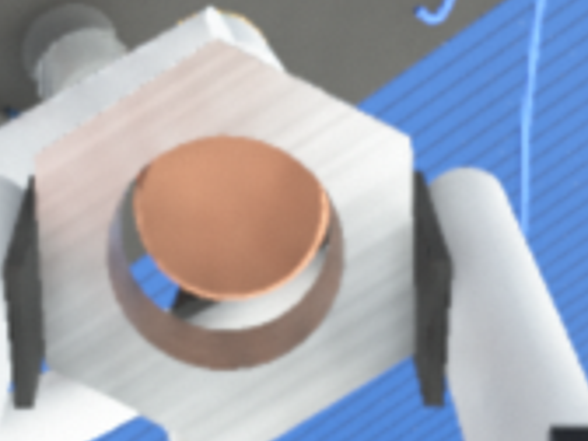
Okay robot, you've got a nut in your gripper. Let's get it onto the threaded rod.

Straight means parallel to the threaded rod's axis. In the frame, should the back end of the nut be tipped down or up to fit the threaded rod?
down
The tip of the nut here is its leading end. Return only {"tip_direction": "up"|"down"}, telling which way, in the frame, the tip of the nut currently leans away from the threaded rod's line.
{"tip_direction": "down"}
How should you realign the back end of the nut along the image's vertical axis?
Tilt it down
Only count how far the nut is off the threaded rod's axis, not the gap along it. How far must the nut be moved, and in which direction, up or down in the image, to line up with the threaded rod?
1.7 mm up
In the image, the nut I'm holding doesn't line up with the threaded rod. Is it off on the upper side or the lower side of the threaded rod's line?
lower
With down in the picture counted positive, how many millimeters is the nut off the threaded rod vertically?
1.7 mm
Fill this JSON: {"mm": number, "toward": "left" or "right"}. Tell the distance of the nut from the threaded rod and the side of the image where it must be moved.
{"mm": 0.8, "toward": "right"}
